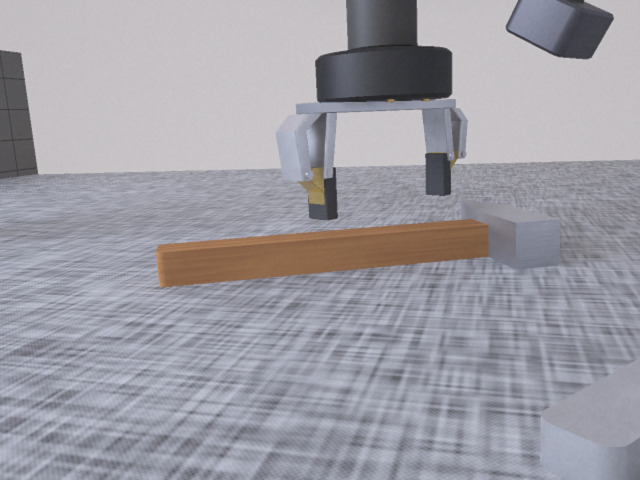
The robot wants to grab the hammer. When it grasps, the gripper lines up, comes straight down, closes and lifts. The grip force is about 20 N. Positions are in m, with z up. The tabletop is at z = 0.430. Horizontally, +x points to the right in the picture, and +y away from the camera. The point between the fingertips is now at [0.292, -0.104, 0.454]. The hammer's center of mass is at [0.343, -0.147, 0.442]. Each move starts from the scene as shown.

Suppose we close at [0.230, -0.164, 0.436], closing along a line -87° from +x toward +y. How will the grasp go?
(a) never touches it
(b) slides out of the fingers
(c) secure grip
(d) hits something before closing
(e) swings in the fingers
e

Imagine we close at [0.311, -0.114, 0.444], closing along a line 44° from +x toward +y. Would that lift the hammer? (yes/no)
no

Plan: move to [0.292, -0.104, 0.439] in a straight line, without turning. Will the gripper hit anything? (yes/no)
yes
